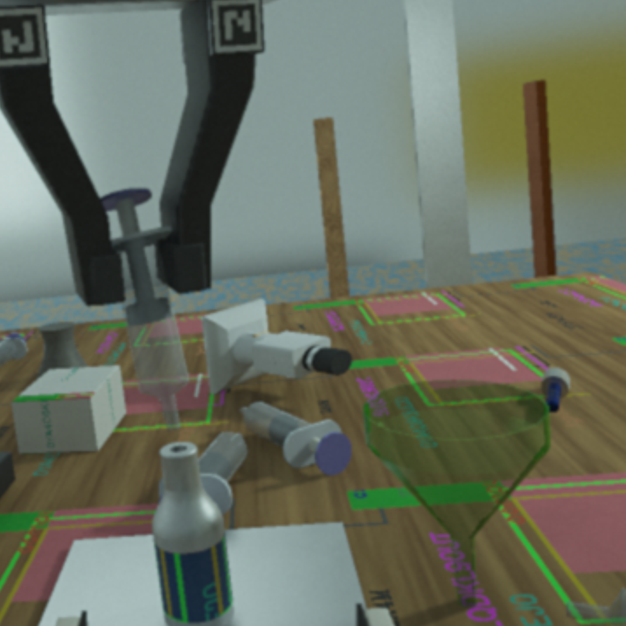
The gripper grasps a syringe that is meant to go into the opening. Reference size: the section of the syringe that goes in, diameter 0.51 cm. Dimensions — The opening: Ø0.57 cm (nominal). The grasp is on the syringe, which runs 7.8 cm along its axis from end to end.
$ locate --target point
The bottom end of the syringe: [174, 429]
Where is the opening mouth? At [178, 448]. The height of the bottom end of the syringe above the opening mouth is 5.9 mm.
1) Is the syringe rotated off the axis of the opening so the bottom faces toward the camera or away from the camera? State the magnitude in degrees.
Toward, 18 degrees
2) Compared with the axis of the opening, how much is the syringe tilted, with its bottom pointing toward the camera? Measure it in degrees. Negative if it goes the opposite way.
18
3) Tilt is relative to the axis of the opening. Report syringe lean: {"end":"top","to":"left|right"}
{"end":"top","to":"left"}
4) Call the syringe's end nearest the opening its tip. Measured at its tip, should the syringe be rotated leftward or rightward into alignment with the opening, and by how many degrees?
Leftward, 5°
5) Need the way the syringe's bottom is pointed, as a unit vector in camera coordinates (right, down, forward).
[0.22, 0.96, -0.19]
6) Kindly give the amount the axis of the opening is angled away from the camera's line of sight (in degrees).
68 degrees
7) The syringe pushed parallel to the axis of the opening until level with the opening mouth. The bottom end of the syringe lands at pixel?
[176, 447]
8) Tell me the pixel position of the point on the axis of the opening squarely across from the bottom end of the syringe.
[175, 431]
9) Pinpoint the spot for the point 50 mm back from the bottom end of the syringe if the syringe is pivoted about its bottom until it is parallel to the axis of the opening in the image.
[154, 275]
